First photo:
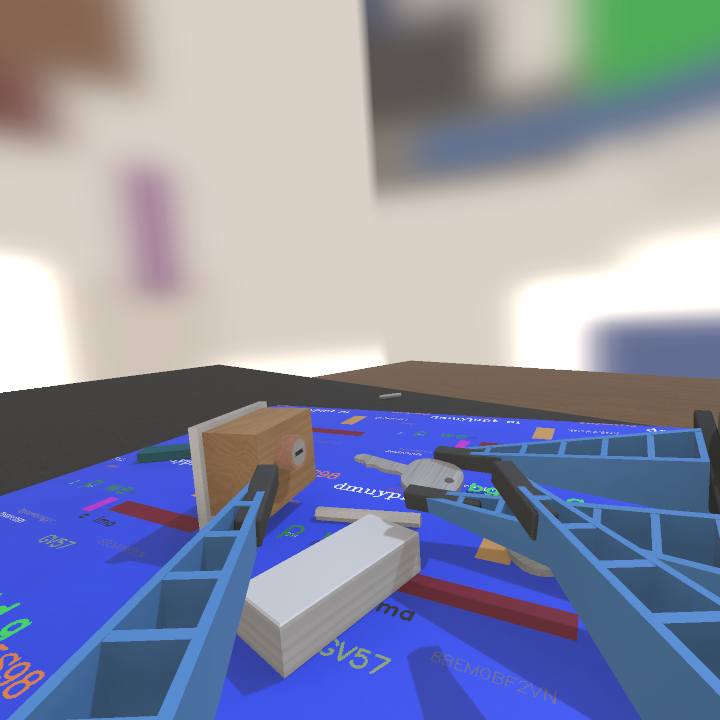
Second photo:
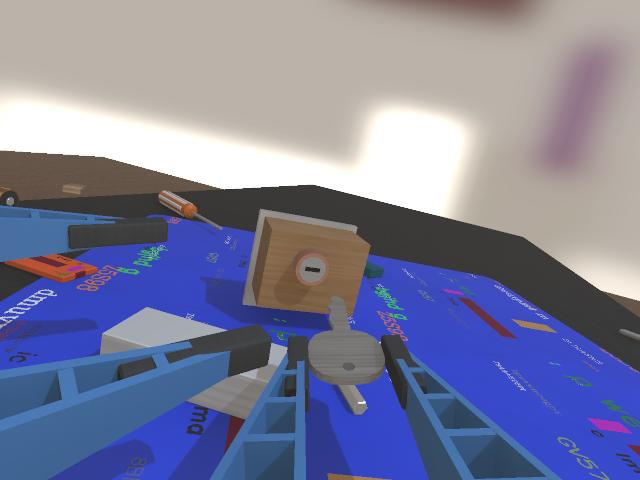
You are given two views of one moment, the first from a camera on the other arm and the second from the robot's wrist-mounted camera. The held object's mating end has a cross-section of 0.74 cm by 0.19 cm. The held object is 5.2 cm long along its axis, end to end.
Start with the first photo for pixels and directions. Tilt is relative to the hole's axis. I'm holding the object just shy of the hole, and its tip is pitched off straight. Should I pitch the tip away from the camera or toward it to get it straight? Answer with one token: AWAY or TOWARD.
TOWARD
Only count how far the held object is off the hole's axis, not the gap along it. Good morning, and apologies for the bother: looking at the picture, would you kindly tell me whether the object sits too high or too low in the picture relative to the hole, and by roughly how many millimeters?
Too low, by 1 mm
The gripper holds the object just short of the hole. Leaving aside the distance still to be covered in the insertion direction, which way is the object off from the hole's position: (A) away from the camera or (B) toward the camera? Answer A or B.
A
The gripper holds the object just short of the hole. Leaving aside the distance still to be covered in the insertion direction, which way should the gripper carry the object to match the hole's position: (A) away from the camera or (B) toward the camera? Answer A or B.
B
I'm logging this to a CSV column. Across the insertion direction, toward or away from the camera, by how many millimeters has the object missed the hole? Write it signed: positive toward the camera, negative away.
-4
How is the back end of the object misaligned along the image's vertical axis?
Tilted down
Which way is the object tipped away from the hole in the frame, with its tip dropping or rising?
rising
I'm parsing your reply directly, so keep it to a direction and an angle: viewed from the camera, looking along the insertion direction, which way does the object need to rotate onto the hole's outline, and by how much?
clockwise 12°
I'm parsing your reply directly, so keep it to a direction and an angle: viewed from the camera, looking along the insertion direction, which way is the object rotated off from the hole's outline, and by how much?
counterclockwise 12°
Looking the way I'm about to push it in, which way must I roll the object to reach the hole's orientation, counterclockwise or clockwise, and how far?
Clockwise, 12°.
